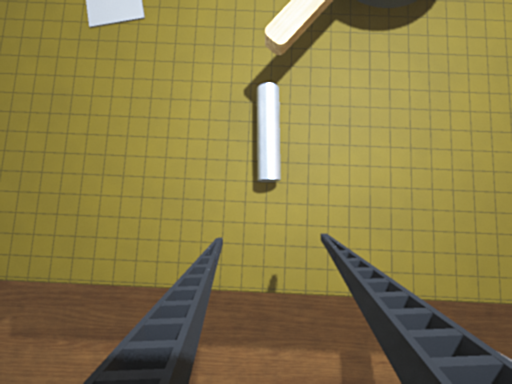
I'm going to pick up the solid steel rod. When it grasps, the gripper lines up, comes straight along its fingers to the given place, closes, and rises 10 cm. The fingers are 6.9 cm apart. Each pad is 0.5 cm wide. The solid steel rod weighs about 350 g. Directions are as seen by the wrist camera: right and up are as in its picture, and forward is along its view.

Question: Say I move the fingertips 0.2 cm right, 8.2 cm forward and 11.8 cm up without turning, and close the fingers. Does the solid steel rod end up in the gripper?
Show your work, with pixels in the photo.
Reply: Open fingertips: (235, 114) and (299, 112)
Their height above the table: 1.0 cm
Way in: clear.
The fingers overlap it by 1.6 cm from their tips.
Width at the pads: 2.3 cm
Once gripped, the pads press on it head-on.
Weight: about 350 g
Center of mass: (268, 134)
The pads can hold that.
Answer: Yes.

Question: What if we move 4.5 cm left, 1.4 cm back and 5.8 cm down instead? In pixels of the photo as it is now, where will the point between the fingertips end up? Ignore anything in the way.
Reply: (203, 332)

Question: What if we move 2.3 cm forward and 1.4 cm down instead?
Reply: (269, 250)

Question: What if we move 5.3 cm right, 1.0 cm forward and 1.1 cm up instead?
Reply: (341, 220)

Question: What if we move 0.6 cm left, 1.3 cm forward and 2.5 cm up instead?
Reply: (263, 202)

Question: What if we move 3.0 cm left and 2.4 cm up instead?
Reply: (229, 204)

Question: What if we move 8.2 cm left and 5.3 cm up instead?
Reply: (154, 163)

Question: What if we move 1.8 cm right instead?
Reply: (297, 238)

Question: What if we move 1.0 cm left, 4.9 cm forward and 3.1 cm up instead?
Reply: (257, 193)
